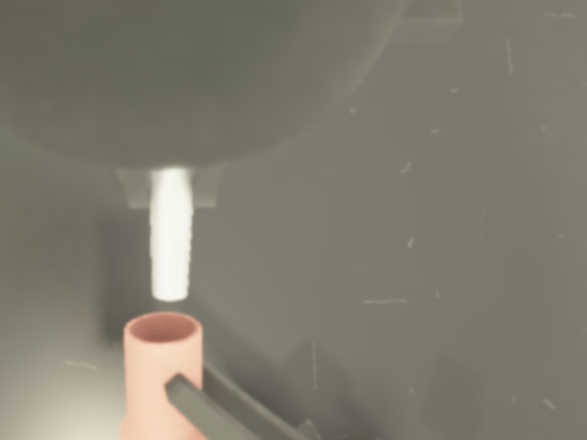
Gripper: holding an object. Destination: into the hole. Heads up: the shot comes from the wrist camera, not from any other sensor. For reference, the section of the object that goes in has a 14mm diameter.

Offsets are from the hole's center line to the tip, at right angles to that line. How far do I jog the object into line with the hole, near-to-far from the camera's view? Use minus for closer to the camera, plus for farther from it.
-3.8 mm
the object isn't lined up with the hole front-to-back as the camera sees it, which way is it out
back, away from the camera
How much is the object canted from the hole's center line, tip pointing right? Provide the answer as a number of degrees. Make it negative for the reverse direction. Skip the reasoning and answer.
-2.1
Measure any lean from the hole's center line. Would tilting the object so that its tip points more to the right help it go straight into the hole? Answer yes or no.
yes
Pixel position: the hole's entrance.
[162, 327]
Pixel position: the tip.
[169, 293]
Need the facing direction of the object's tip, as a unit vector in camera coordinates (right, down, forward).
[-0.03, 0.97, 0.23]
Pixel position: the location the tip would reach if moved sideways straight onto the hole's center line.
[162, 298]
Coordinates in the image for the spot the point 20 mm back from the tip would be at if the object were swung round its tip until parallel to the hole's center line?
[168, 234]
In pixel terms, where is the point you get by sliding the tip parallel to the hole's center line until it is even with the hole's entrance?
[170, 322]
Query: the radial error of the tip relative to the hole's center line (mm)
4.5
